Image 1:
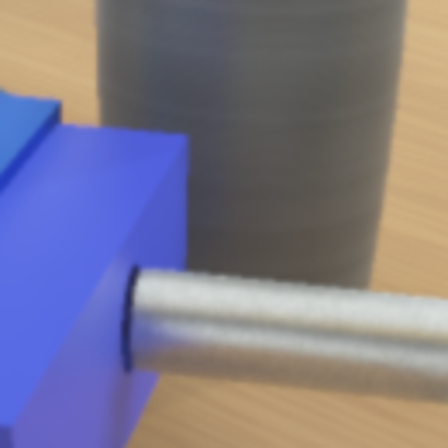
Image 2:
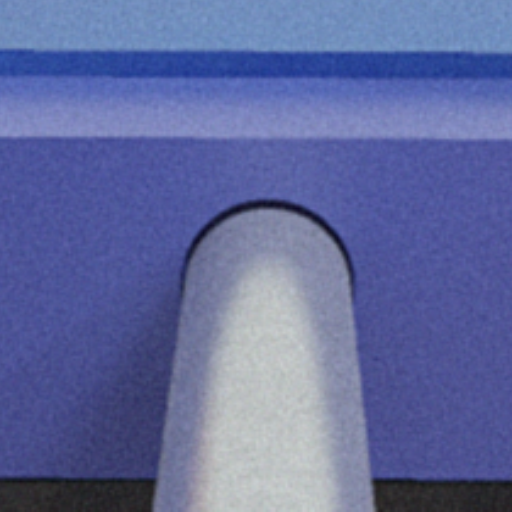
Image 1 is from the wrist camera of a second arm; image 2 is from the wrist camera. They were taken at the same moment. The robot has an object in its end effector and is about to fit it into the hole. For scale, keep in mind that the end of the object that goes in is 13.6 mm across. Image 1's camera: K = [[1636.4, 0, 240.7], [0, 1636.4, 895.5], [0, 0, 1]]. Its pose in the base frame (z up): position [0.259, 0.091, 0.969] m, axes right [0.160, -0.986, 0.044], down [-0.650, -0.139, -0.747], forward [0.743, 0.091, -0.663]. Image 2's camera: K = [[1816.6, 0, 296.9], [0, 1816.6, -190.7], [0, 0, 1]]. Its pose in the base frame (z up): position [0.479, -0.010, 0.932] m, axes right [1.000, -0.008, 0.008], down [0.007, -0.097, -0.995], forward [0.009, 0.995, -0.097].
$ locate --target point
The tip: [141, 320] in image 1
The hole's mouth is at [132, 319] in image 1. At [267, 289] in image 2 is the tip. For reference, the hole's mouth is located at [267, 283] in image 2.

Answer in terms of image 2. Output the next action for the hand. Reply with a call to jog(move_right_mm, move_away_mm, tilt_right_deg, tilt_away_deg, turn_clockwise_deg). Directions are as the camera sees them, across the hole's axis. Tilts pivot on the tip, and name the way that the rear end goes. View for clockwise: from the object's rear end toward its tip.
jog(0.0, 0.0, 0, 0, 0)
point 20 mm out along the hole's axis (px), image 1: [274, 334]
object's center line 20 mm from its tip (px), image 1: [283, 335]
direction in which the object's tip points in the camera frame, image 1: [-0.99, -0.14, 0.09]
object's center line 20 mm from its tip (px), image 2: [265, 388]
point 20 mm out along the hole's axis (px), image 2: [265, 381]
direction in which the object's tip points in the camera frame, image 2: [-0.01, -0.10, 1.00]
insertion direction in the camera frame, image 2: [-0.01, -0.10, 1.00]
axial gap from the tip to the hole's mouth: 1 mm
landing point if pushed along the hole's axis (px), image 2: [267, 283]
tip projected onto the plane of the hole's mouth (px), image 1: [132, 319]
